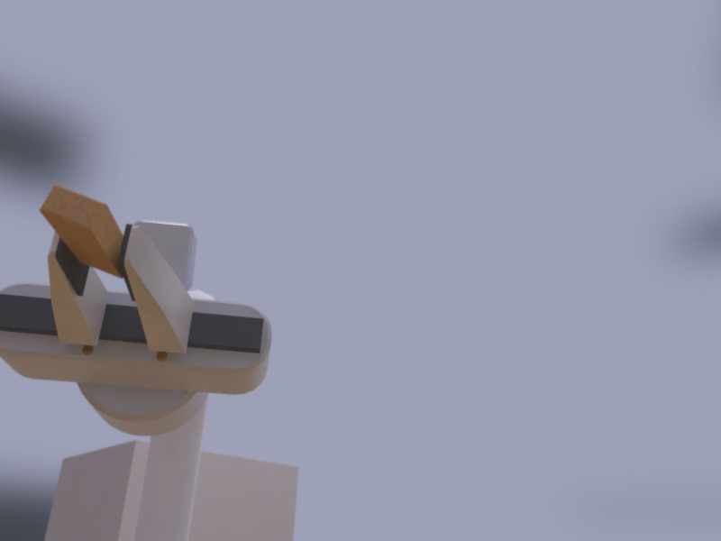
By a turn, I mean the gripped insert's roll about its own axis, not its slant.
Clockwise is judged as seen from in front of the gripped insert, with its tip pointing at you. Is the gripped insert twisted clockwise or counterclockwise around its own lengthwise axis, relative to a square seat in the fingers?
clockwise
